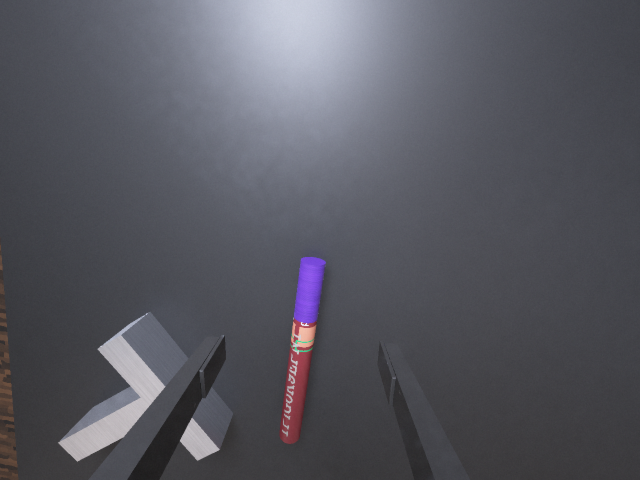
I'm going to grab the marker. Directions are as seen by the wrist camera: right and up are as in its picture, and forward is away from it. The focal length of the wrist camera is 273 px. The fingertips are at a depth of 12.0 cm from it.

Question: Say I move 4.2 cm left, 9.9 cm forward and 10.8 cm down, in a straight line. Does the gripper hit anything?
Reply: Yes

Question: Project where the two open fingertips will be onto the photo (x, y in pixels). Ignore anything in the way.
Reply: (216, 433) and (299, 436)

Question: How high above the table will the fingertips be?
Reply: 0.1 cm

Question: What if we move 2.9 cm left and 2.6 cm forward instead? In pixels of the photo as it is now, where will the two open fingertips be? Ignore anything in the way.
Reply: (189, 327) and (314, 332)

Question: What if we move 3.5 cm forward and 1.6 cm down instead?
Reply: (247, 350) and (365, 354)

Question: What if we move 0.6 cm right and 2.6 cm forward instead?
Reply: (252, 328) and (378, 332)

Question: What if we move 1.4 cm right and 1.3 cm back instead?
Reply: (250, 360) and (422, 366)

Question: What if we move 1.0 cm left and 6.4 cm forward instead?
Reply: (243, 309) and (342, 313)

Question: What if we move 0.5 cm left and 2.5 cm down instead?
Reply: (214, 403) and (367, 409)

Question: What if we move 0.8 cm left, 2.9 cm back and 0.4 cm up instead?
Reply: (171, 369) and (372, 377)

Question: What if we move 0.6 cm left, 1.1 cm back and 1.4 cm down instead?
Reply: (201, 392) and (369, 399)
